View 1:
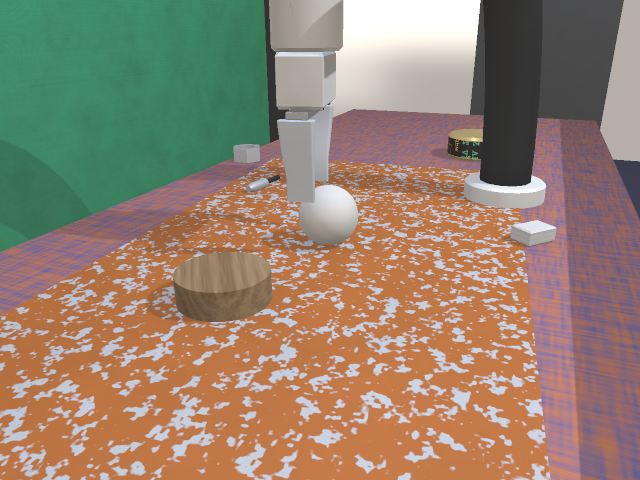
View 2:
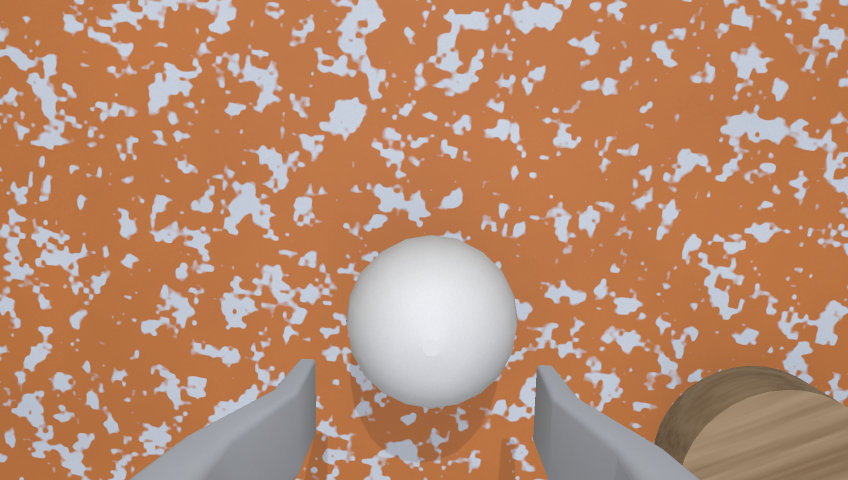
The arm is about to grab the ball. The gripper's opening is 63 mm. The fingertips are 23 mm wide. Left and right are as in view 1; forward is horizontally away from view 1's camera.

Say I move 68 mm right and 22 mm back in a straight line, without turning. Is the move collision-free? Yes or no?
Yes
